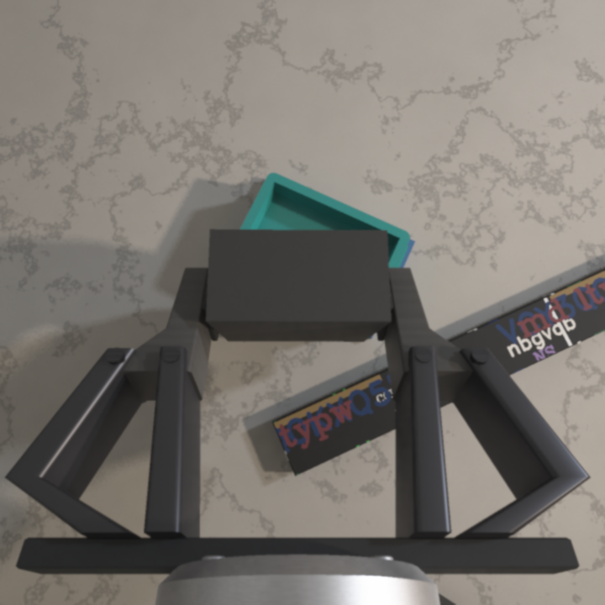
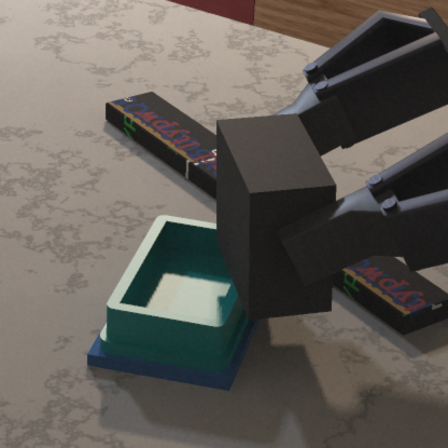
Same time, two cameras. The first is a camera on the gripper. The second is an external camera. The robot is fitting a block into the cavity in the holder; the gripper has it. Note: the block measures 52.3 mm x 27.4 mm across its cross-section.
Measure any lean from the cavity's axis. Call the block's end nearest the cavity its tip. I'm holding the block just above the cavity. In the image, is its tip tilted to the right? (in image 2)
Yes
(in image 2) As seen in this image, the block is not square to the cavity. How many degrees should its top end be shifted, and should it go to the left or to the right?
3 degrees, to the right
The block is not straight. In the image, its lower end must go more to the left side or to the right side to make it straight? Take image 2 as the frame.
left
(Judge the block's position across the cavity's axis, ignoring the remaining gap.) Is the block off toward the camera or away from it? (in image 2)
toward
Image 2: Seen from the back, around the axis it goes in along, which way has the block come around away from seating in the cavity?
Counterclockwise
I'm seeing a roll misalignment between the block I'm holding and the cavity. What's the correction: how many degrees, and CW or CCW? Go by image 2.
25° CW
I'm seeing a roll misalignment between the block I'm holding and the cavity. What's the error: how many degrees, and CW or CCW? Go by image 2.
25° CCW
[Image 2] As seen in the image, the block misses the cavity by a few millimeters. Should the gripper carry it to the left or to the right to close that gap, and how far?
To the left, 27.7 mm
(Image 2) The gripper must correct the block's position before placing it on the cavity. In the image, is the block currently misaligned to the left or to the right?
To the right
